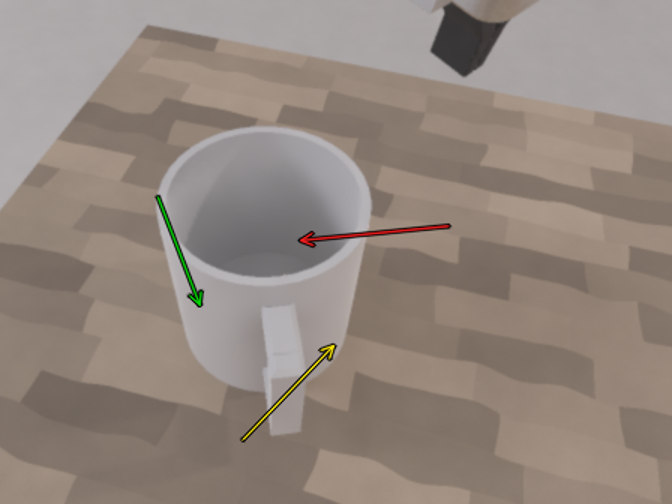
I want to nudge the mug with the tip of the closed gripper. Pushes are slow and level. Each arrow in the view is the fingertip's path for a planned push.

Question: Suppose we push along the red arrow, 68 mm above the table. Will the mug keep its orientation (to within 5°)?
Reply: Yes
